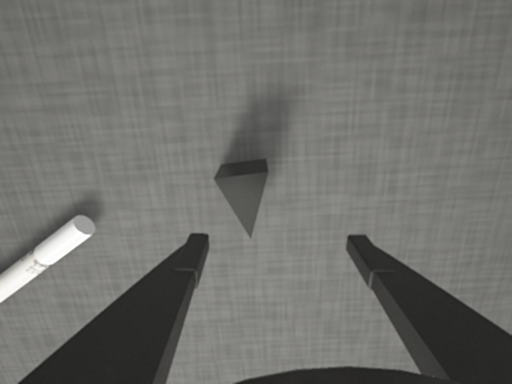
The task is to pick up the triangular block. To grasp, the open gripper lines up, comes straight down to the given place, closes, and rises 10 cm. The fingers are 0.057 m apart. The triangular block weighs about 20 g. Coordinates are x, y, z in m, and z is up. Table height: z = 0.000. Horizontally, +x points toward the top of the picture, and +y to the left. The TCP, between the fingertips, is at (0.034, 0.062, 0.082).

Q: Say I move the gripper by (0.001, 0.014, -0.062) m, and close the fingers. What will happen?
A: It's held firmly, and lifts cleanly.

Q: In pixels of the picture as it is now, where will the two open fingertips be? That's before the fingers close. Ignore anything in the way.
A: (201, 190) and (292, 191)

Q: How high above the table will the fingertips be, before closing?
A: 0.020 m

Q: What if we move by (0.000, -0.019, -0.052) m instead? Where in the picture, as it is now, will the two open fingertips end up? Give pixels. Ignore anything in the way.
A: (255, 197) and (351, 198)

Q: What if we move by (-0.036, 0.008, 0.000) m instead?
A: (195, 310) and (319, 311)

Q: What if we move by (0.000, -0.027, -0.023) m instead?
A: (270, 218) and (386, 219)

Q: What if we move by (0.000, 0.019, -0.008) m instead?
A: (170, 232) and (298, 233)

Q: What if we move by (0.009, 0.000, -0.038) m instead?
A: (219, 190) and (325, 191)

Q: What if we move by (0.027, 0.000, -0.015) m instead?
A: (211, 169) and (342, 170)
